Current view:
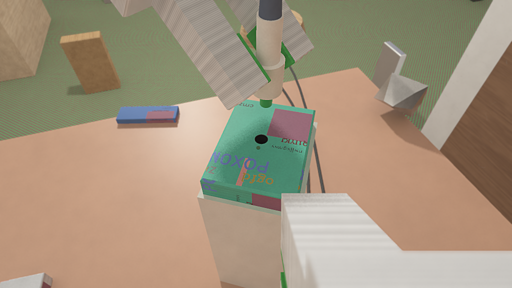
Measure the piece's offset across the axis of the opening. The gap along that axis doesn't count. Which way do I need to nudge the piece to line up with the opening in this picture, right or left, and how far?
Left, 2.0 mm
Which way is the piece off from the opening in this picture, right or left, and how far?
Right, 2.0 mm
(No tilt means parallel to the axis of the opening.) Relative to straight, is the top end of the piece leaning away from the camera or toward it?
It leans 4 degrees toward the camera.
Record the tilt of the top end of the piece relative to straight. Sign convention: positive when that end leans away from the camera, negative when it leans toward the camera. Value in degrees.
-4°
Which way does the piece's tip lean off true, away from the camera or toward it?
Away
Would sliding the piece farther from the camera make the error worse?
Yes
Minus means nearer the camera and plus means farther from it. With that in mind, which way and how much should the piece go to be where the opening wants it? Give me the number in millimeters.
-1.0 mm
